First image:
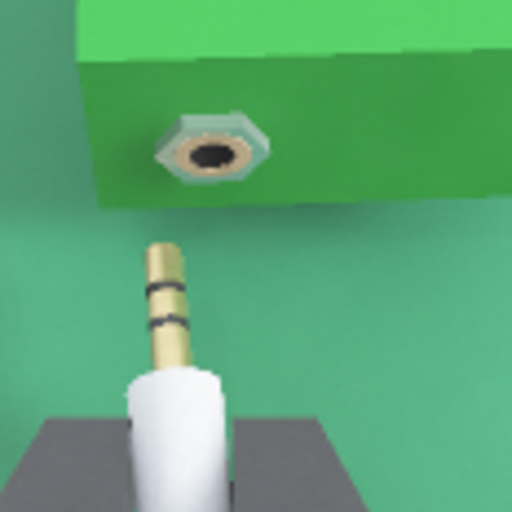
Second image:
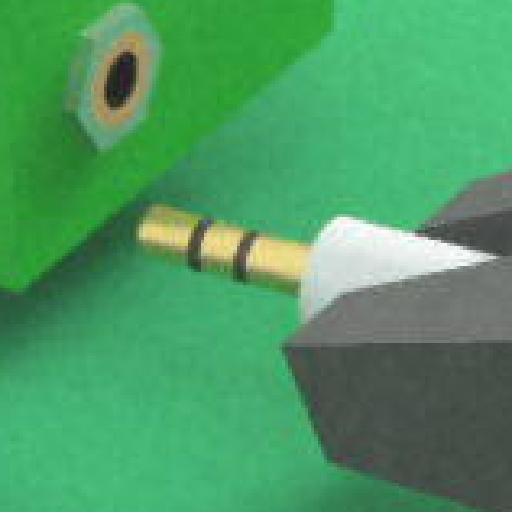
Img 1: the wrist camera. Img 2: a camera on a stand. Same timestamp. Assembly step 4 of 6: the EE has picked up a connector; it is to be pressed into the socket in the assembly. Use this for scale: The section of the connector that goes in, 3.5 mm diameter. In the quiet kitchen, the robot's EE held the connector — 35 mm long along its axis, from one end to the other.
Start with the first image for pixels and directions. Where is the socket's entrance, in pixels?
(212, 155)
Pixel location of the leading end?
(162, 248)
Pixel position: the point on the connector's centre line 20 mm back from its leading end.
(179, 454)
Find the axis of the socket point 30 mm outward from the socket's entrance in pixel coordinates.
(227, 483)
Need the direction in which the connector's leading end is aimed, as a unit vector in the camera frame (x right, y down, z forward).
[-0.09, -0.86, 0.51]
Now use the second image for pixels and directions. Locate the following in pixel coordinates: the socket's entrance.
(120, 80)
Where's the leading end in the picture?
(146, 230)
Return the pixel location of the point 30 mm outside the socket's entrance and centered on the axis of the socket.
(508, 200)
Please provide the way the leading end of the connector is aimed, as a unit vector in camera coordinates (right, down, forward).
[-0.87, -0.15, 0.47]
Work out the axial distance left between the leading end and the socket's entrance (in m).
0.005 m
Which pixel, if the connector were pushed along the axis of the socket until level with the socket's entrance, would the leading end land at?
(85, 210)
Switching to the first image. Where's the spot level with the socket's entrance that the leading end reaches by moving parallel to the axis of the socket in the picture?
(161, 201)
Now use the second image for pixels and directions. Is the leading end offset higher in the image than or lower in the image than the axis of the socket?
lower
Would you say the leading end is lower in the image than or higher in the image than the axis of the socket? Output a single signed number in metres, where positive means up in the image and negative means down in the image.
-0.009
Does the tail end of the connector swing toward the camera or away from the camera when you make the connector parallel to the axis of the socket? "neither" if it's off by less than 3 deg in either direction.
neither
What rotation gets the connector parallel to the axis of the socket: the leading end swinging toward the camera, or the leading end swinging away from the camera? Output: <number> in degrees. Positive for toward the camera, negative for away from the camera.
-1.4
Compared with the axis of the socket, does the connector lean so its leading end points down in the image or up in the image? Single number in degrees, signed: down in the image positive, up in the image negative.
3.1
